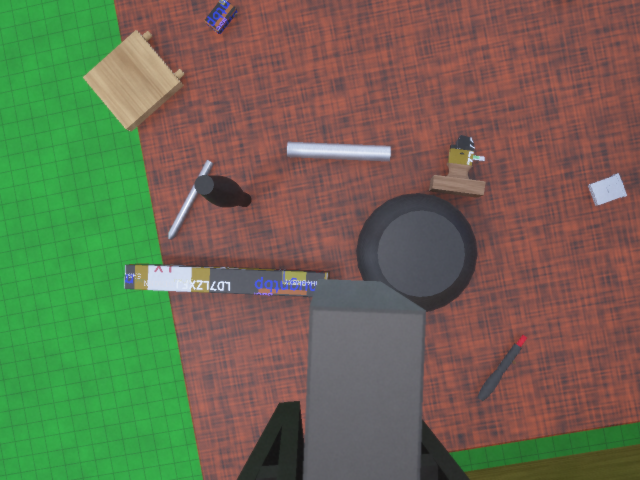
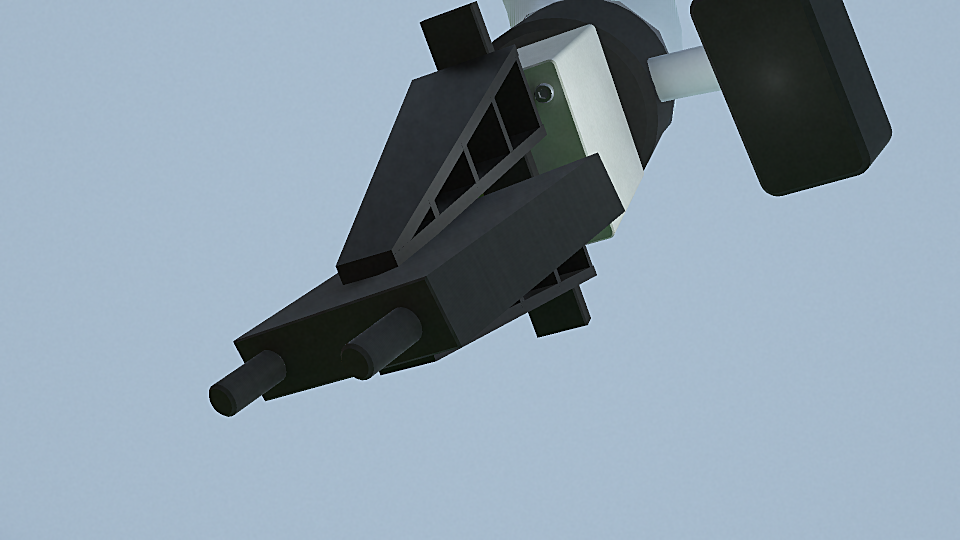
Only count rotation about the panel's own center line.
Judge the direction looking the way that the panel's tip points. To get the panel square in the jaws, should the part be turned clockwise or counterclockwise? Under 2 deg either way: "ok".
Counterclockwise
